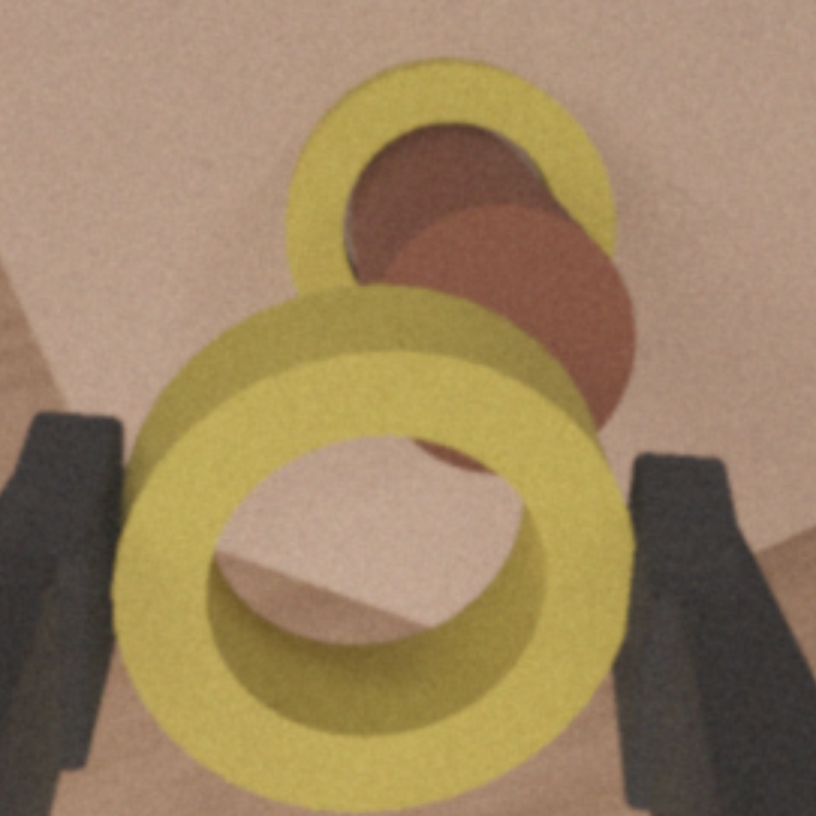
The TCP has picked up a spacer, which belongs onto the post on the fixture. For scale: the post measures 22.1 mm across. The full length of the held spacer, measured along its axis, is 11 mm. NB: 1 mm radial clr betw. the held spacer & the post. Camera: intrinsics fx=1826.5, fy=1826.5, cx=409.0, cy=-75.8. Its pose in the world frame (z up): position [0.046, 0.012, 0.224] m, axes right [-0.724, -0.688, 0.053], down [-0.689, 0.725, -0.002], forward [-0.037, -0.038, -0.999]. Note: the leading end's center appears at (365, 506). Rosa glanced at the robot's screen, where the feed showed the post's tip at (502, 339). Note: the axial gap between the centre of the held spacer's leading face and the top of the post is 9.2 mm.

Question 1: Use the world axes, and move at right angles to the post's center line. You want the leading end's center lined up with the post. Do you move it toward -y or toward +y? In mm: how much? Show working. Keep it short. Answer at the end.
Move to the right ≈ 13.6 mm, along [-0.53, -0.85, 0.00]
Move further from the camera ≈ -7.3 mm, along [-0.85, 0.53, 0.00]
y: 13.6 × -0.85 + -7.3 × 0.53 = -15.4 mm
Answer: 15.4 mm -y
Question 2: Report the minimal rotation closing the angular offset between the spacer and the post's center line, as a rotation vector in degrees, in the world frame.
[9, 12, 0]
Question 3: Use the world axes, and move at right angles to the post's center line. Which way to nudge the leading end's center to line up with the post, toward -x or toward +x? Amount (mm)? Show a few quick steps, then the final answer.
Move to the right ≈ 13.6 mm, along [-0.53, -0.85, 0.00]
Move further from the camera ≈ -7.3 mm, along [-0.85, 0.53, 0.00]
x: 13.6 × -0.53 + -7.3 × -0.85 = -1.0 mm
Answer: 1.0 mm -x
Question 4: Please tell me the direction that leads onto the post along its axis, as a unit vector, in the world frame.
[0.00, 0.00, -1.00]
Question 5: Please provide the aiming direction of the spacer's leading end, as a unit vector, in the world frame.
[0.21, -0.15, -0.97]
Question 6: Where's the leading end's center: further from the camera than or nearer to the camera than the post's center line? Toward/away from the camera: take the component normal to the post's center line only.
Further
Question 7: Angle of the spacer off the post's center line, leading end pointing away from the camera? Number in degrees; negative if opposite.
-15
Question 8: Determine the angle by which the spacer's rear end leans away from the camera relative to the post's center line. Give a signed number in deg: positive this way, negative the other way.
15
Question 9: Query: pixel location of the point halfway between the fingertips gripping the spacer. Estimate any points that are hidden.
(372, 533)
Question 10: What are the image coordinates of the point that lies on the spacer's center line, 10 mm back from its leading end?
(377, 584)
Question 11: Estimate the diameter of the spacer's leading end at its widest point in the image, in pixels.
486
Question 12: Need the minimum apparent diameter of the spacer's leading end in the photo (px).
425
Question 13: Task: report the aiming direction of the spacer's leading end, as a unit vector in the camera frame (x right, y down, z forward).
[-0.10, -0.25, 0.96]
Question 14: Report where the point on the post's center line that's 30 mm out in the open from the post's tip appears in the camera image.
(550, 443)
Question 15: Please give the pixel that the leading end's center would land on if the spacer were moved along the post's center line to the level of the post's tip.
(362, 470)
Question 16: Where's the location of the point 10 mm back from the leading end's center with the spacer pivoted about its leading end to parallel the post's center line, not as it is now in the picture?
(370, 550)
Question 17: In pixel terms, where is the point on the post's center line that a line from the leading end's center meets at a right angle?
(514, 366)
